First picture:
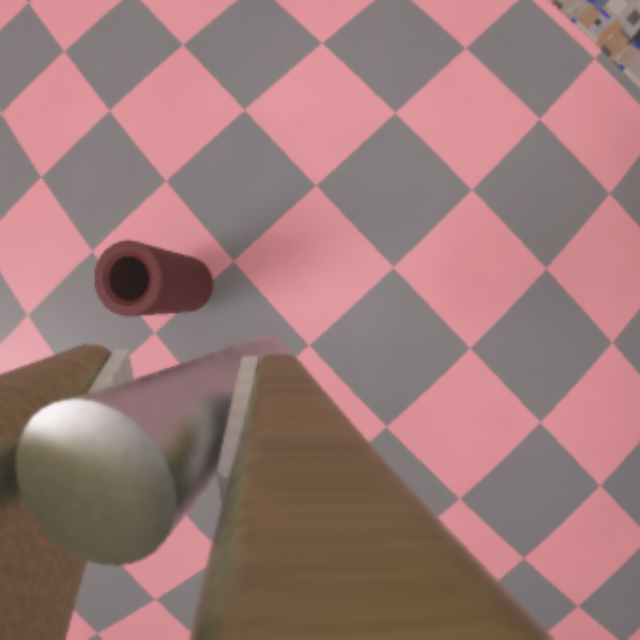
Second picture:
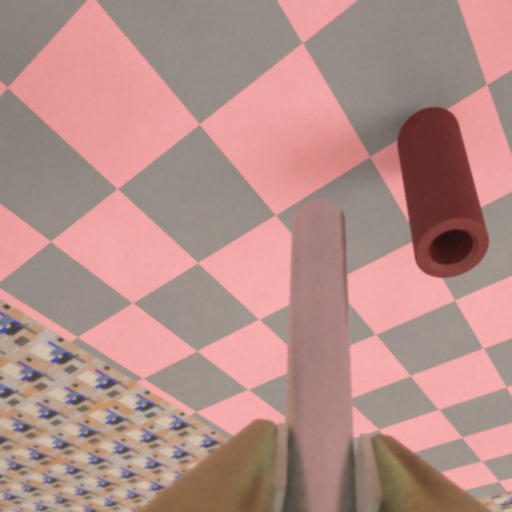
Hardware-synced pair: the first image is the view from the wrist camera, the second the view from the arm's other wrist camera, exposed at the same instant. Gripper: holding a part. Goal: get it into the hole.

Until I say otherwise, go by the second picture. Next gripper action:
Shift the part 29.3 mm right and 30.2 mm away from the camera. Then push it straight in.
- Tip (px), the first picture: (265, 362)
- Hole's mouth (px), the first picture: (126, 278)
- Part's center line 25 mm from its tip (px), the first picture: (243, 379)
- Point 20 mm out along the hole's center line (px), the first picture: (90, 273)
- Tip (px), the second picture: (318, 223)
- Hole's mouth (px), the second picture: (451, 251)
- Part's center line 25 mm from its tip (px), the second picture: (318, 313)
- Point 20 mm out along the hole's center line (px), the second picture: (463, 307)
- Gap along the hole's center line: 18.1 mm
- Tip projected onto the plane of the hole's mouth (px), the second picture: (317, 170)
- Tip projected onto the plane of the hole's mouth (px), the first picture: (277, 353)
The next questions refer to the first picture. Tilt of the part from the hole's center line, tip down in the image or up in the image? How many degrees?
1° down
